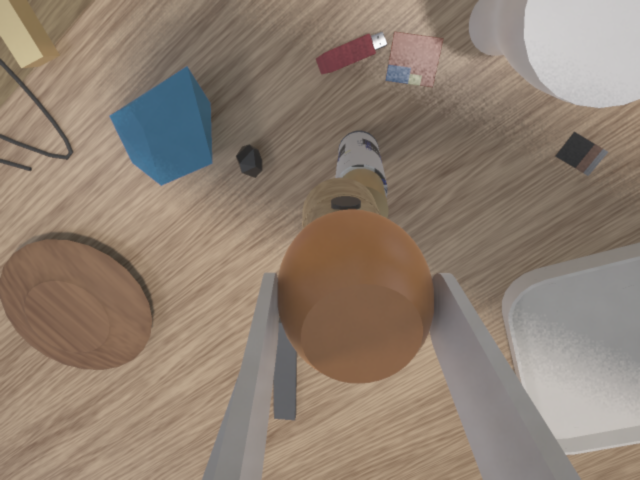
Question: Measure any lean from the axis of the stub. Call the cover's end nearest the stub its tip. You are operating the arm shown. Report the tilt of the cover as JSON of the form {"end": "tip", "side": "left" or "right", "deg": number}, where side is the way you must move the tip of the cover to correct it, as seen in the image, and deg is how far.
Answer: {"end": "tip", "side": "right", "deg": 5}
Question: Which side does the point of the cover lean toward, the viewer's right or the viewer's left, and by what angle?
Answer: The viewer's left, 5°
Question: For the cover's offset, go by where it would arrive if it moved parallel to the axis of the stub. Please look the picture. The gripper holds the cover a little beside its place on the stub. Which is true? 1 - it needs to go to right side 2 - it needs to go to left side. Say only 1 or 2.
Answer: 1
